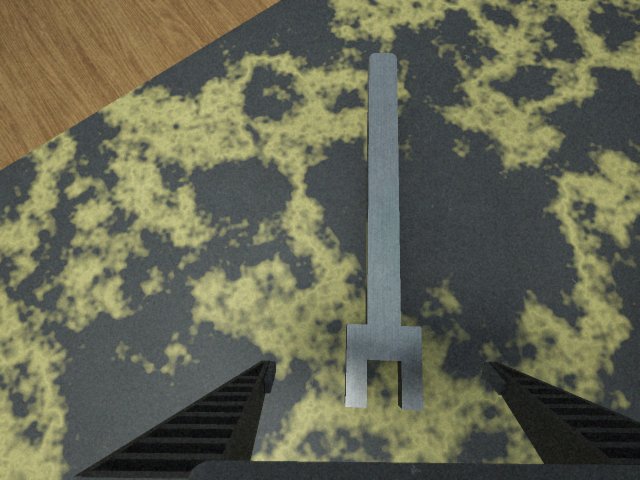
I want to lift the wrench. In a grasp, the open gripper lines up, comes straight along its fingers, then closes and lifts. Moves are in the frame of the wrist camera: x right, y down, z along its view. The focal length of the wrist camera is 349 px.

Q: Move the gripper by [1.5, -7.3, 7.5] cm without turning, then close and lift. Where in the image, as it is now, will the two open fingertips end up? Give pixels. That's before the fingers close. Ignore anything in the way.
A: [315, 202] and [449, 201]

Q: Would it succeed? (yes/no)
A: yes

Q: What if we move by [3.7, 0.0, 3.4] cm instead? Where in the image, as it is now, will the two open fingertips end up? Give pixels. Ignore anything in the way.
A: [359, 341] and [525, 342]

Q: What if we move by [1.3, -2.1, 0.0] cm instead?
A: [307, 312] and [514, 312]

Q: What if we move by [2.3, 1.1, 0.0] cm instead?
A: [335, 394] and [541, 396]

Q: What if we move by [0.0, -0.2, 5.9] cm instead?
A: [289, 325] and [432, 325]
